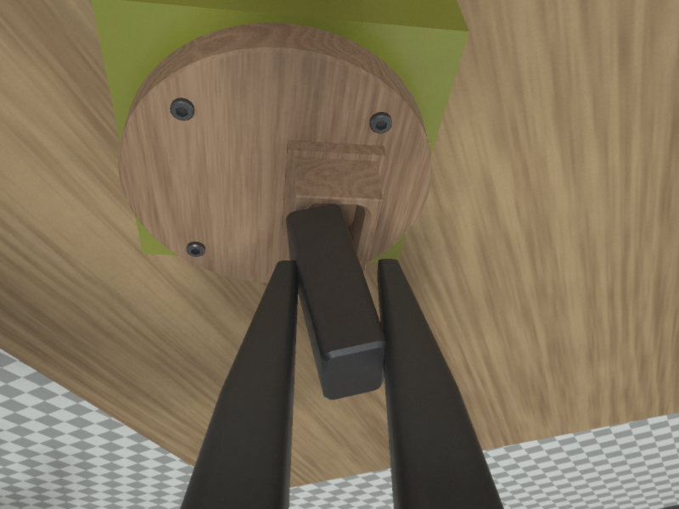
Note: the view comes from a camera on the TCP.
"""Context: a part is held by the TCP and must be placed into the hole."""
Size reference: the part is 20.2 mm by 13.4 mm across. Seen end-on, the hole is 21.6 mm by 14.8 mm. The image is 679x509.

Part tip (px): (314, 233)
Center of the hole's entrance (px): (333, 237)
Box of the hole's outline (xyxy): [301, 206, 367, 264]
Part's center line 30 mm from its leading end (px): (343, 335)
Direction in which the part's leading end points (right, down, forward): [-0.24, -0.75, 0.62]
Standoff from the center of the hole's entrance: 4.3 mm
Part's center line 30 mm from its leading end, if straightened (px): (318, 337)
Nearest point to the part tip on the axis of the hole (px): (334, 249)

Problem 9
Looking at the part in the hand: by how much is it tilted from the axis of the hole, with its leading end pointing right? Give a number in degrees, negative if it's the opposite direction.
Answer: -10

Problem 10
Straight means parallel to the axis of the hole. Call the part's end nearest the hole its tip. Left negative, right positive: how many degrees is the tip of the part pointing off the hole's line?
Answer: -10°

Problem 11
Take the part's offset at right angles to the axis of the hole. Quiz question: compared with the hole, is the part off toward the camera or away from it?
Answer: Toward it

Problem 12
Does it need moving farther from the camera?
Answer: Yes.

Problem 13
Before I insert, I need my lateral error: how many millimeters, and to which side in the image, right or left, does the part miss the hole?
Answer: 4.7 mm, left

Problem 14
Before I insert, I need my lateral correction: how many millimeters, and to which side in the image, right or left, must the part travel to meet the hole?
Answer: 4.7 mm, right

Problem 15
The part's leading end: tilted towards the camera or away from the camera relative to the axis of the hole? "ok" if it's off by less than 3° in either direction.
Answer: ok

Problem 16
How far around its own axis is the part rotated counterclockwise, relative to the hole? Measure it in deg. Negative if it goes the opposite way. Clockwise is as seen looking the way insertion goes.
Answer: 7

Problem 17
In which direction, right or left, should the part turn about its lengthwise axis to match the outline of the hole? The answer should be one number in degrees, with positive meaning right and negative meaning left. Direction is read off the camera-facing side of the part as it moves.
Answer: 7
